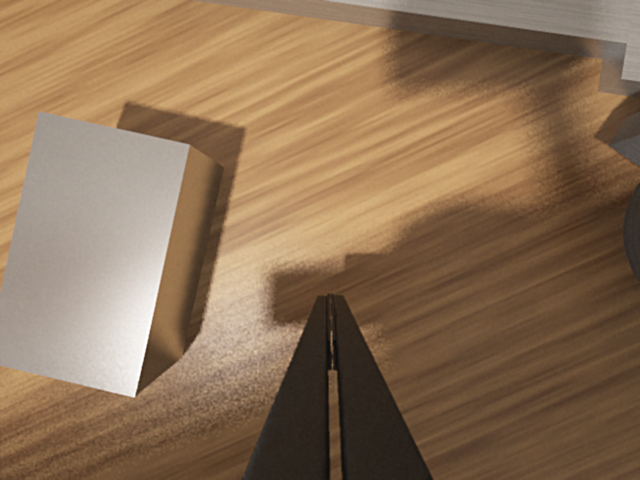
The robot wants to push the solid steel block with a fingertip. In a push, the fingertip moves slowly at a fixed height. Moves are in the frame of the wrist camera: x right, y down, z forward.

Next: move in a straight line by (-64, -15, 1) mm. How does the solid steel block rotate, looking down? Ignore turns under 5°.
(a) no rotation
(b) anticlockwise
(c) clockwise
a

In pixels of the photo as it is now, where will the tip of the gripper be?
(134, 260)

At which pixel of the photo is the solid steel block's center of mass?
(120, 251)

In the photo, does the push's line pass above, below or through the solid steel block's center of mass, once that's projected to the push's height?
Through it

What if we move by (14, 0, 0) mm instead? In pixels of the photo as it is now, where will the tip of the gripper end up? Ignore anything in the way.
(373, 307)
